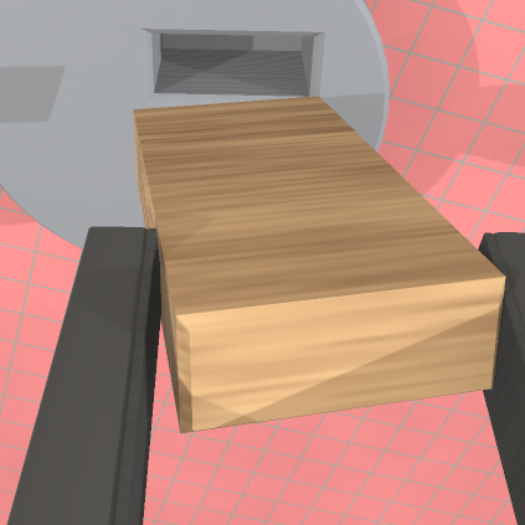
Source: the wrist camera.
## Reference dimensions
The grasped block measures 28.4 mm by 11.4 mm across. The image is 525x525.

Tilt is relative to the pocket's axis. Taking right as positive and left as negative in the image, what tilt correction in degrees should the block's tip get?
11°

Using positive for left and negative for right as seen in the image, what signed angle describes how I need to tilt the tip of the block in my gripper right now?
-11°

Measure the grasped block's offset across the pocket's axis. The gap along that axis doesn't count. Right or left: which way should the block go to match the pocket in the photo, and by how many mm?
Right, 0.6 mm

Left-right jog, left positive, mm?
-0.6 mm

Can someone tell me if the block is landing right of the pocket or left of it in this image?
It's landing left of it.

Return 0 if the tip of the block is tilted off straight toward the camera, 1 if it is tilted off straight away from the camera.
1

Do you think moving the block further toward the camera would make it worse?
Yes

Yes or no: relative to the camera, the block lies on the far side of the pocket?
No
